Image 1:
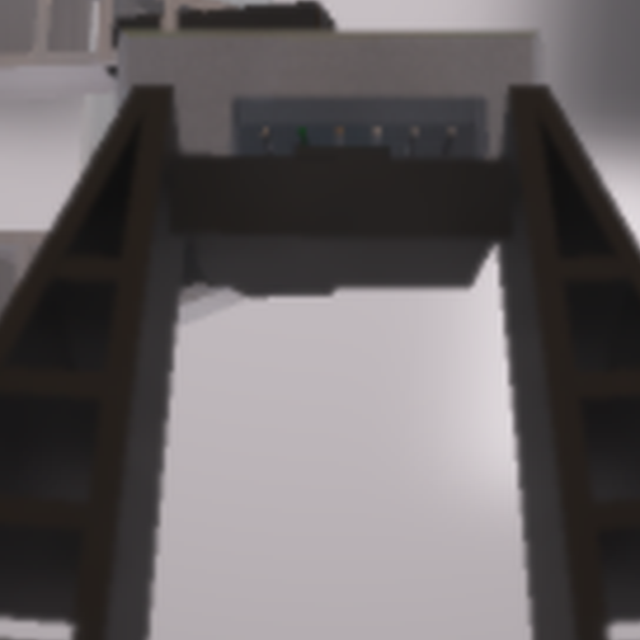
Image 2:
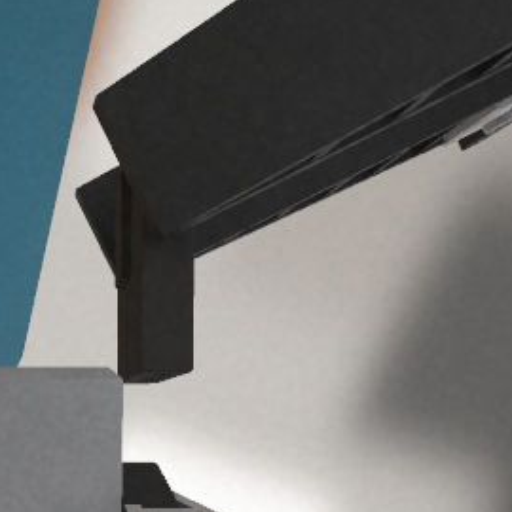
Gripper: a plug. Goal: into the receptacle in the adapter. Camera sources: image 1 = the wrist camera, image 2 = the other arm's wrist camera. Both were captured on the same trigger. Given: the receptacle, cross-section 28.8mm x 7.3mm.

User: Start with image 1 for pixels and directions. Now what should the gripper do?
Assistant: Shift the plug 1.9 mm right and 15.1 mm up in the image. Then push it straight in.
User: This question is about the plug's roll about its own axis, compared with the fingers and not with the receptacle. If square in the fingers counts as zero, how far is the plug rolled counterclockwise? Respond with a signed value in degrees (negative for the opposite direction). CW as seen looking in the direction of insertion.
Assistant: -1
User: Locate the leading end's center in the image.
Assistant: (342, 259)
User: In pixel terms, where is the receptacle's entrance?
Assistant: (359, 127)
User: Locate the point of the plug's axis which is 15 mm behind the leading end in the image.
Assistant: (341, 231)
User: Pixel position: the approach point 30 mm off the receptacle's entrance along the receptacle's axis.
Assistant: (362, 37)
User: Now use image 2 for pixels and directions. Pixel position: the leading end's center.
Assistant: (150, 378)
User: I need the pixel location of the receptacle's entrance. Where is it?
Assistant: (46, 381)
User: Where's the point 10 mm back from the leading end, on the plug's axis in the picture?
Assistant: (151, 308)
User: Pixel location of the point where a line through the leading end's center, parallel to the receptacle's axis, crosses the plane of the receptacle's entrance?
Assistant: (150, 380)
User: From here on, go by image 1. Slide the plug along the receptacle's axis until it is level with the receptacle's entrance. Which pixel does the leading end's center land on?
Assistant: (342, 260)
